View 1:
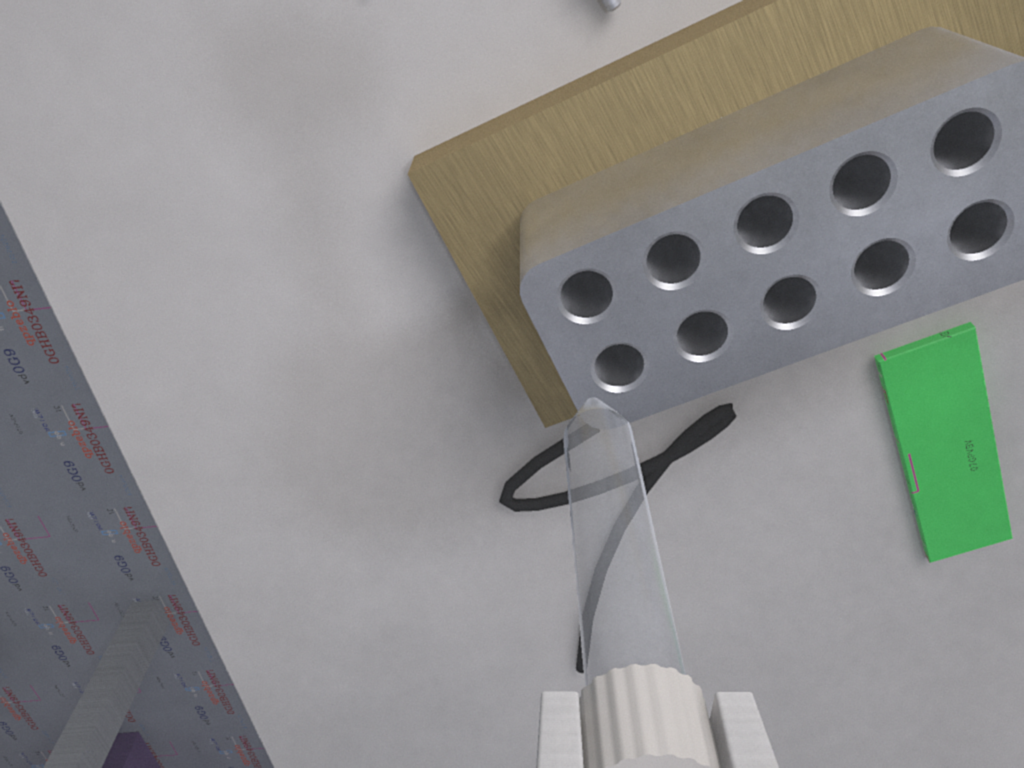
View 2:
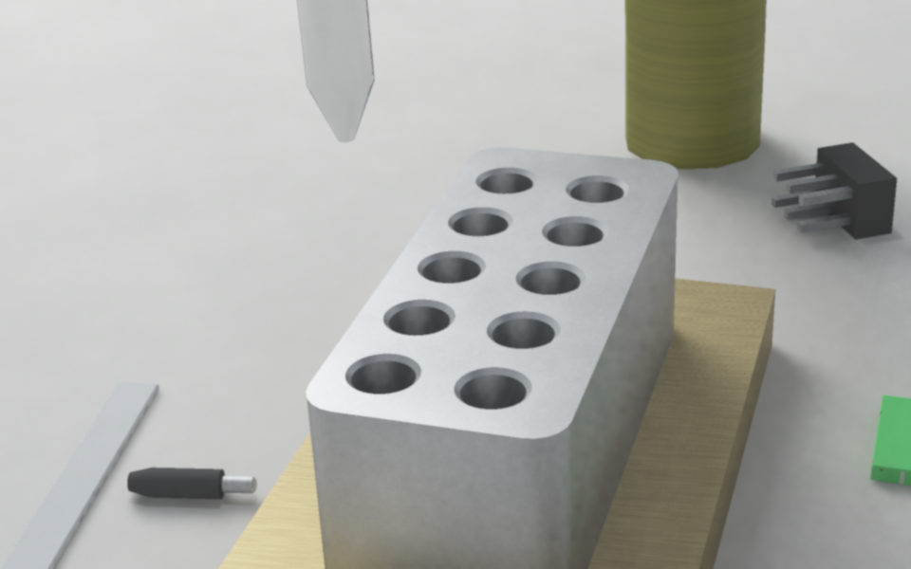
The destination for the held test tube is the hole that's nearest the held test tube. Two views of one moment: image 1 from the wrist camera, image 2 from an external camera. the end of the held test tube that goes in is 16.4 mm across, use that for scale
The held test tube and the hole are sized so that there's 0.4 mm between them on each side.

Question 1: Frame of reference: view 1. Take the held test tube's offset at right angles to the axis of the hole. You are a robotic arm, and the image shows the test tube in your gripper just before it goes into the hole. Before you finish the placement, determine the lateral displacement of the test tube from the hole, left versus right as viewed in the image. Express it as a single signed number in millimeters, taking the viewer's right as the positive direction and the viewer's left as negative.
-2.9 mm

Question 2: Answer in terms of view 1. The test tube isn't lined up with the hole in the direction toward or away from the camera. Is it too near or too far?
Too near

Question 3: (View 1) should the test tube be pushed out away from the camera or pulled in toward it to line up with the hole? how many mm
pushed out away from the camera, 3.5 mm

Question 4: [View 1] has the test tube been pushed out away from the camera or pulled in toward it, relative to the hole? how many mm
pulled in toward the camera, 3.5 mm
